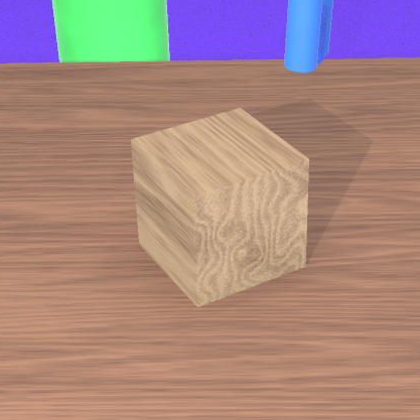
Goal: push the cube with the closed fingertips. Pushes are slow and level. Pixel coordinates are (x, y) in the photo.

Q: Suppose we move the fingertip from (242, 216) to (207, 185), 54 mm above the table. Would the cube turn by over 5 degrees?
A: Yes.
